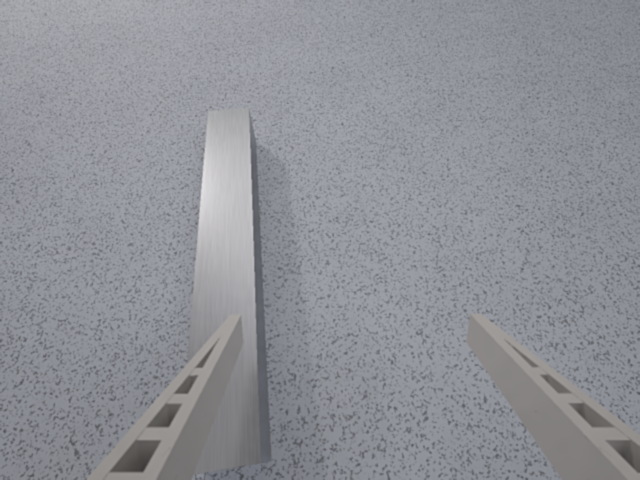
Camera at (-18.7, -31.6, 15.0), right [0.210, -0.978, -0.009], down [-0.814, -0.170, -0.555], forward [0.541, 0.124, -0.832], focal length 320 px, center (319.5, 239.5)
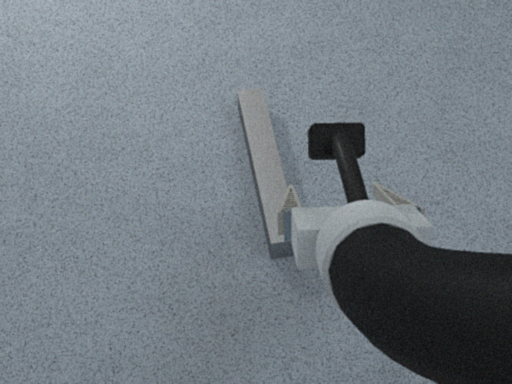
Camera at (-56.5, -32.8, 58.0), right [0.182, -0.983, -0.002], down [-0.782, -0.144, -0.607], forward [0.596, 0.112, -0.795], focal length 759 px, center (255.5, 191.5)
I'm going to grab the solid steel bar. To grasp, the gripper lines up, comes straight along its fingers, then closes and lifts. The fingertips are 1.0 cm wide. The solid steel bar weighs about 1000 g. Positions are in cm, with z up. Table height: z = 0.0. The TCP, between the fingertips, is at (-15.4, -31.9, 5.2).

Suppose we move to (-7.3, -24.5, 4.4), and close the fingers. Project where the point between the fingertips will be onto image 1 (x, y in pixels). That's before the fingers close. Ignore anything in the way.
(228, 146)

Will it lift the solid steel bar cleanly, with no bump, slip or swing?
No.
